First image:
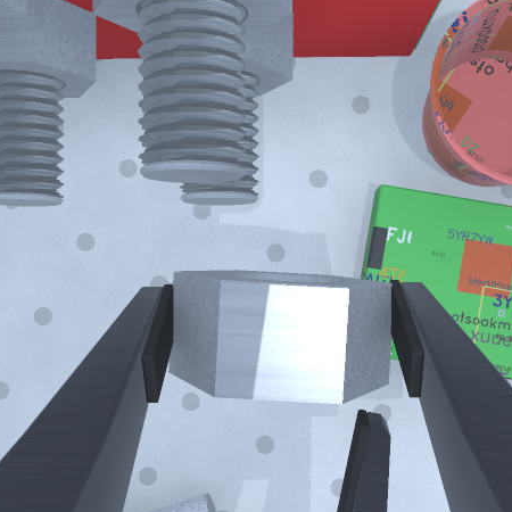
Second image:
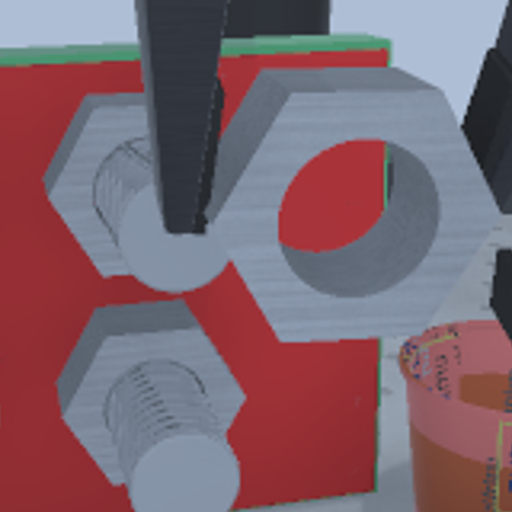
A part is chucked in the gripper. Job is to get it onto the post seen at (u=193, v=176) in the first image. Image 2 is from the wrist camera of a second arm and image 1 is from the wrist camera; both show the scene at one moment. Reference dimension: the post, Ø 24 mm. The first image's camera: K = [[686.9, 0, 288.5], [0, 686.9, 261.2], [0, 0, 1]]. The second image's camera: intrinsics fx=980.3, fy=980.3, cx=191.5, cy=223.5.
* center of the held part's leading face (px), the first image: (284,277)
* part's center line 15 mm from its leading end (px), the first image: (280,351)
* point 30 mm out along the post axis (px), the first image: (193,312)
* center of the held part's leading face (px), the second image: (322,182)
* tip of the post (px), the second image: (179,235)
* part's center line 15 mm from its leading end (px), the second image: (348,209)
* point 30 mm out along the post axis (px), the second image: (215,287)
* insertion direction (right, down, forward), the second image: [-0.20, -0.26, 0.94]
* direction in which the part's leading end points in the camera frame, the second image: [-0.14, -0.31, 0.94]
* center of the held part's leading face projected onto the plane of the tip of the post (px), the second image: (283,156)
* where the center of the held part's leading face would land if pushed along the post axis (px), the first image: (284,166)

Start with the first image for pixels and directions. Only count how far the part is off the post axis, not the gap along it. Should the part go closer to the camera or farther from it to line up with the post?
Farther

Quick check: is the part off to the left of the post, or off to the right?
It's off to the right.

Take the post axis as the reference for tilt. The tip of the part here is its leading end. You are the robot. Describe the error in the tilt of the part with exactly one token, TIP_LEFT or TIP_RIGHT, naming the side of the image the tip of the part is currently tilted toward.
TIP_RIGHT

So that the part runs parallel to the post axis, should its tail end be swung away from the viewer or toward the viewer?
toward
